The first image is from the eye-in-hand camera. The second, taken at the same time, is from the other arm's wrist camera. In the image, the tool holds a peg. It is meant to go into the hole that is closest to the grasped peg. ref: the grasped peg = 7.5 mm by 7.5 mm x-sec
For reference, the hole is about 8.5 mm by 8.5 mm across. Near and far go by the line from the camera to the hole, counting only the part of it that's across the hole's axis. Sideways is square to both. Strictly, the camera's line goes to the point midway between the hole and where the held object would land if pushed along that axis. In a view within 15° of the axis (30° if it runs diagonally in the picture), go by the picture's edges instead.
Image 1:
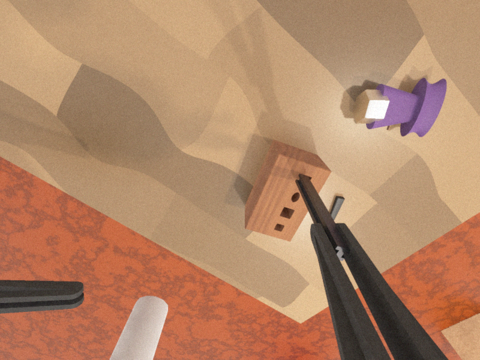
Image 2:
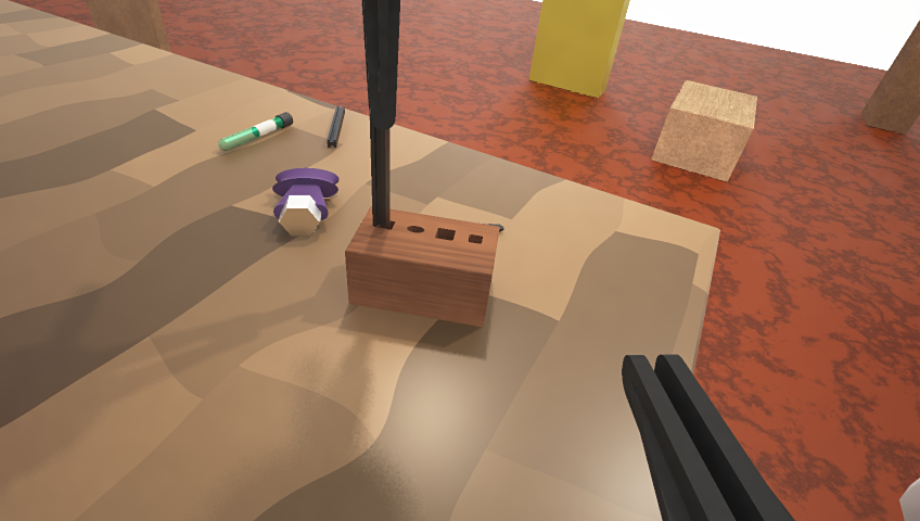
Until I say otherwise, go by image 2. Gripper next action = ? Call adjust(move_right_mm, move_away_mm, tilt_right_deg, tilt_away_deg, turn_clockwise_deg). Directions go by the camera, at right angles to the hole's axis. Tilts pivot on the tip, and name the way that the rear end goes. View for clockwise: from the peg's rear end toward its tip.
adjust(2.5, 3.7, 0, 0, -2)
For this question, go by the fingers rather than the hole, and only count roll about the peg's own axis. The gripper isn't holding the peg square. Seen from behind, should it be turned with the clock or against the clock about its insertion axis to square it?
It should be turned against the clock.
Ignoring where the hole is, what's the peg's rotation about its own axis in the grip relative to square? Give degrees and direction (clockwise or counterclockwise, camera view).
22.9° clockwise
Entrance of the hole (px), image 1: [304, 180]
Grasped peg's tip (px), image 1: [301, 178]
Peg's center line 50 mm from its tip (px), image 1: [321, 217]
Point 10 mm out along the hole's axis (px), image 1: [307, 186]
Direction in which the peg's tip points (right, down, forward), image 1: [0.02, -0.45, 0.89]
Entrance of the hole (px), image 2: [386, 224]
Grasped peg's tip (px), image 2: [381, 224]
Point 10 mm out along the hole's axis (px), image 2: [385, 209]
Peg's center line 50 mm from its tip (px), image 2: [380, 138]
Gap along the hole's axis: 3 mm
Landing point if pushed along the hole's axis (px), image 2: [381, 228]
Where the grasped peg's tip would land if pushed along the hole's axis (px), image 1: [300, 177]
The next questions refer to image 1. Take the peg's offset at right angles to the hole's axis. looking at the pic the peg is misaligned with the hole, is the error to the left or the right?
to the left
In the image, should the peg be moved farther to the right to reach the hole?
Yes
